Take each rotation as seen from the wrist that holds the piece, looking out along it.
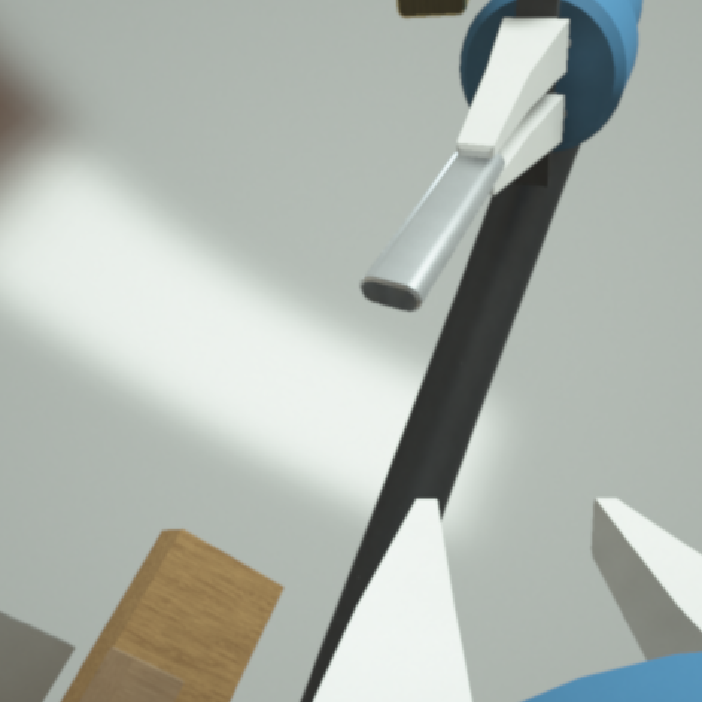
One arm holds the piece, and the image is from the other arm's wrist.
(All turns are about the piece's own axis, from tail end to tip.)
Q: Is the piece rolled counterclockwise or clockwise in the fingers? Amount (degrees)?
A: counterclockwise, 6°
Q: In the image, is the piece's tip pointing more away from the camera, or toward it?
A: toward
